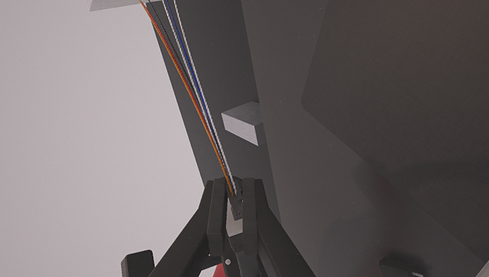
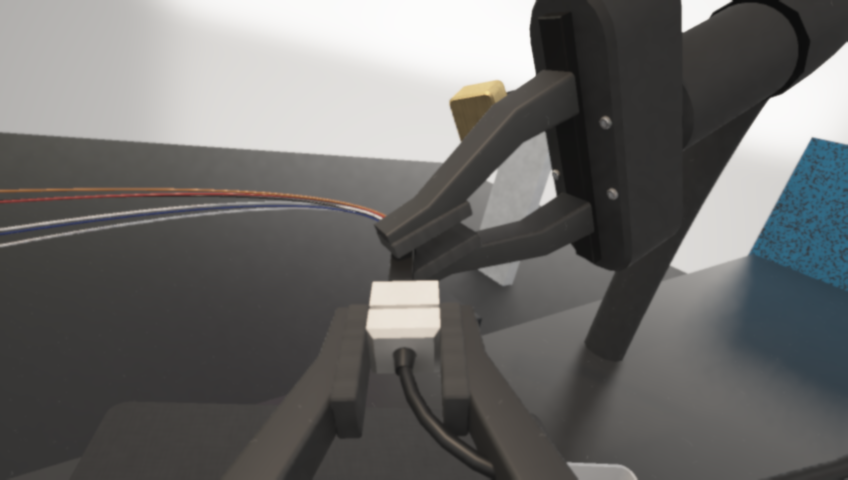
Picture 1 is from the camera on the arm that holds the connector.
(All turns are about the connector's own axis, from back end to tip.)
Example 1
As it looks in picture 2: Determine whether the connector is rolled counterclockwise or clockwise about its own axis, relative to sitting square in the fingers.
clockwise
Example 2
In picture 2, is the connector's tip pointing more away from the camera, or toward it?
toward
